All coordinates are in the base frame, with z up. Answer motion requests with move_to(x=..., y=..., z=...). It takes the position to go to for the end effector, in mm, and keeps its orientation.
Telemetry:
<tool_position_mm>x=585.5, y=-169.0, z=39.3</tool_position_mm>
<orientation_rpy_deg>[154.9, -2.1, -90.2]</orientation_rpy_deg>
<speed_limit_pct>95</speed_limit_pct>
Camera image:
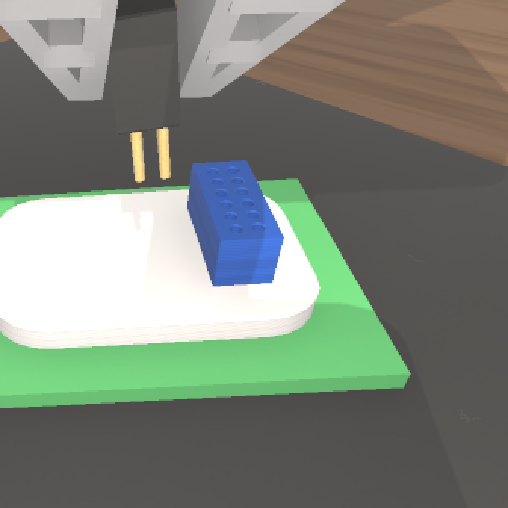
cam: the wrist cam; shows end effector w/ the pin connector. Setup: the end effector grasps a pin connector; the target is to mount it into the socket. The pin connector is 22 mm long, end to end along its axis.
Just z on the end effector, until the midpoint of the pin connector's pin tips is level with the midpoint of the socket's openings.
move_to(x=585.5, y=-169.0, z=27.6)
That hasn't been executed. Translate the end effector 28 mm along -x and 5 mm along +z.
move_to(x=557.5, y=-169.0, z=44.3)
